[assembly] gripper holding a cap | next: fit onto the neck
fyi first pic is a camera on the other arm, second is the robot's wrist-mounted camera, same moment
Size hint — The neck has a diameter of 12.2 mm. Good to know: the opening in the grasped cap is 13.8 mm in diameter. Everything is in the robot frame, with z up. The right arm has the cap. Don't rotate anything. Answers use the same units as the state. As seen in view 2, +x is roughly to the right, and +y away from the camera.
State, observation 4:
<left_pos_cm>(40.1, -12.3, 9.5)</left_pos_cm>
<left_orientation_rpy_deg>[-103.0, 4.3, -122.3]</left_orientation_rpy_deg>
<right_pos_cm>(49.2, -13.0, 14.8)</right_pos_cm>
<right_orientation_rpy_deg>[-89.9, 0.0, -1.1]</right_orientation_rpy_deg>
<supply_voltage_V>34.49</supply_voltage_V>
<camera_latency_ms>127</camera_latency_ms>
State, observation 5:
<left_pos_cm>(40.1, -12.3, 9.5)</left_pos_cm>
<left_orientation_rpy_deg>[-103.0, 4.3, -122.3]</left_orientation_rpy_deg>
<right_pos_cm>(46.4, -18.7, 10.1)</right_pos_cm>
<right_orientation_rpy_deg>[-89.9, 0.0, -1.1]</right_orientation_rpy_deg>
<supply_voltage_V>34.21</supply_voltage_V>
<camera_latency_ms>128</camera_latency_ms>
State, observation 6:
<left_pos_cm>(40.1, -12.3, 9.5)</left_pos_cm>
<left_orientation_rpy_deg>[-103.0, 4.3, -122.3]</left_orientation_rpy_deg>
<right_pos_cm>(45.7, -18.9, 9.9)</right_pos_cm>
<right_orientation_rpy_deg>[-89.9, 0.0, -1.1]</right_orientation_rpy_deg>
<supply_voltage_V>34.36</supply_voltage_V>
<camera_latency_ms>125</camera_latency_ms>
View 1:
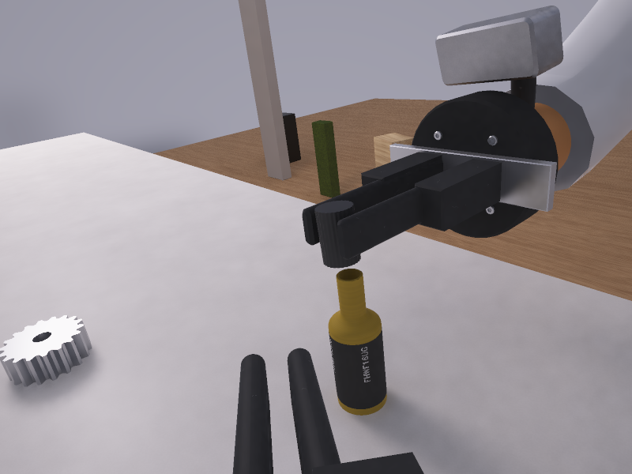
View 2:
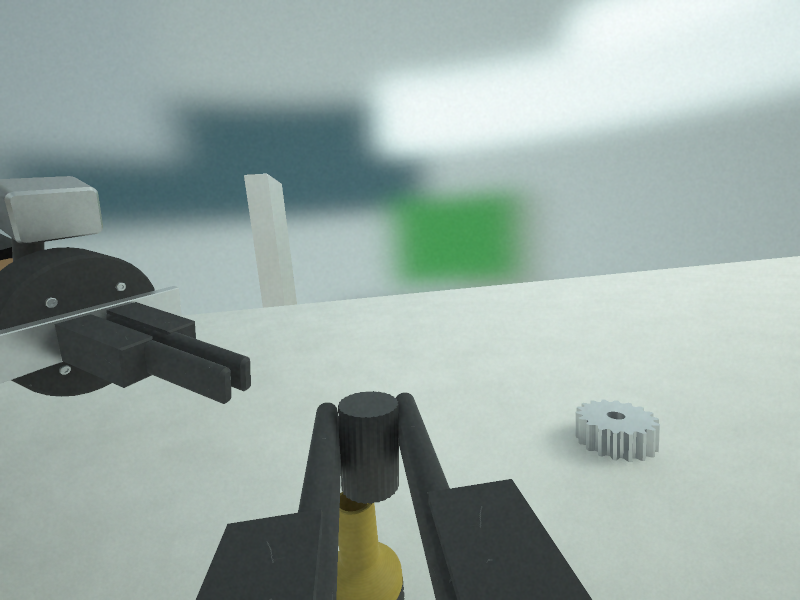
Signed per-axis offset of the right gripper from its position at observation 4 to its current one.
(-3.5, -5.9, -4.9)
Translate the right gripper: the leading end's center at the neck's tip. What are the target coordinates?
(45.2, -18.8, 9.4)
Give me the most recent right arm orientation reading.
[-89.9, 0.0, -1.1]
